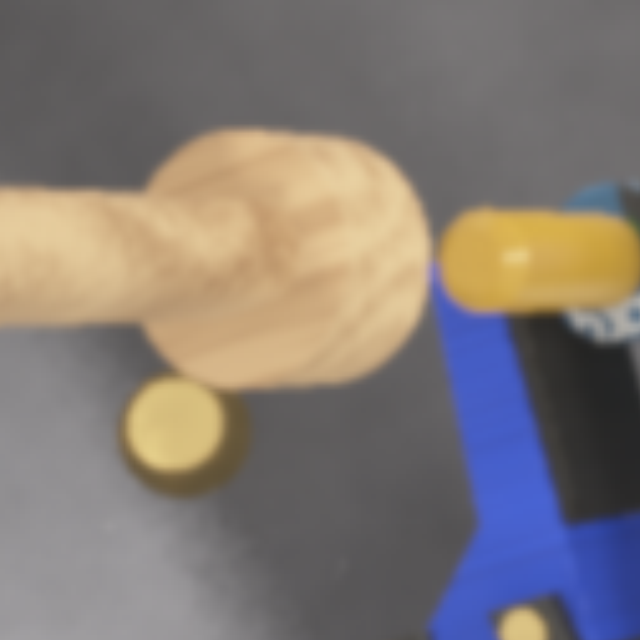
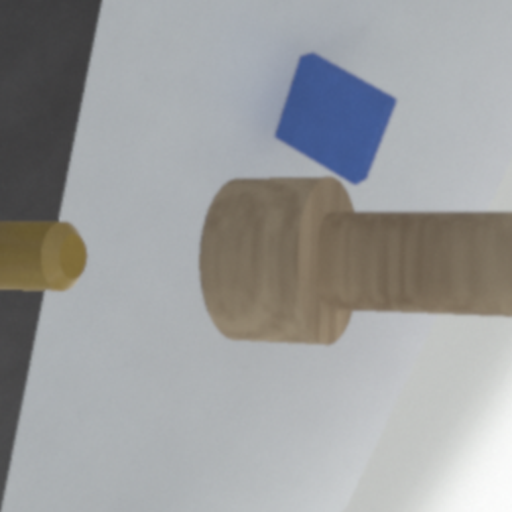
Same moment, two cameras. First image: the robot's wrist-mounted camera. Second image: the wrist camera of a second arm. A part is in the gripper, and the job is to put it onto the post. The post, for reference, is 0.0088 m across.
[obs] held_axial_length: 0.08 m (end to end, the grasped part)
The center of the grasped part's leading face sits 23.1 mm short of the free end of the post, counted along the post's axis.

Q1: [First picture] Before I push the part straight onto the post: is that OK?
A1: Yes. It's lined up and straight, so push it straight on.
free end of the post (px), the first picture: (473, 261)
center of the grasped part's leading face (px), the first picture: (324, 260)
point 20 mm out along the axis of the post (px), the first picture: (346, 260)
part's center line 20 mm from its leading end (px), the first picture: (166, 259)
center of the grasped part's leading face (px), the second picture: (237, 259)
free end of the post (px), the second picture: (73, 256)
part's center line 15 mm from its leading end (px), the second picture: (358, 261)
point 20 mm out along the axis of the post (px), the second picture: (214, 258)
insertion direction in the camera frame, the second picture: [-0.92, -0.01, 0.39]
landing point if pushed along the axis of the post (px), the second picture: (73, 256)
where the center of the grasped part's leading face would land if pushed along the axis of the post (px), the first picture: (473, 261)
